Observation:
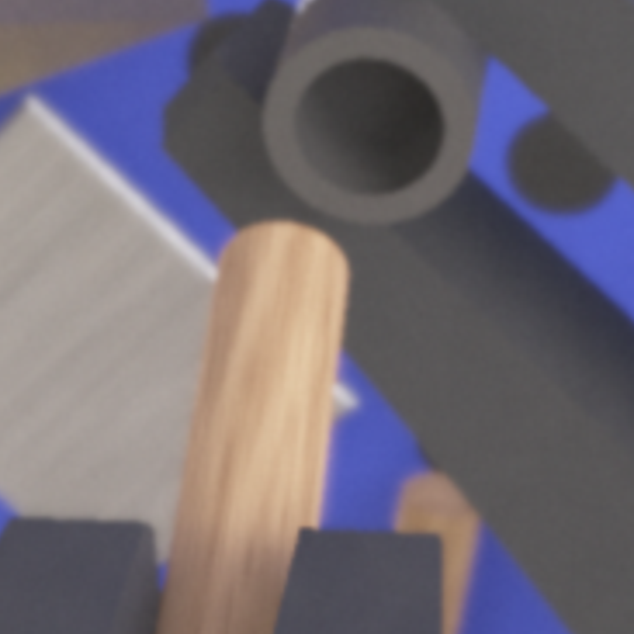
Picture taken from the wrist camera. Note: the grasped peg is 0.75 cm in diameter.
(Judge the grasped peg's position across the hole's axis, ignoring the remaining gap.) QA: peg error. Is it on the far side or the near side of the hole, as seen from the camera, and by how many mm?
Far side, 5.8 mm
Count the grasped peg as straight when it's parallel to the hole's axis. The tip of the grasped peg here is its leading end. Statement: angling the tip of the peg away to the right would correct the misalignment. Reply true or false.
true
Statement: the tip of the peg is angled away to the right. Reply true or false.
false
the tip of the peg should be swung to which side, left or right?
right
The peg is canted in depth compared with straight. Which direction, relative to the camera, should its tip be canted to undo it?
Away from the camera
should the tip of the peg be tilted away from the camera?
yes
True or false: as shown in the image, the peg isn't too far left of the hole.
False
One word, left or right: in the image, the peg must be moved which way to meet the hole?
right
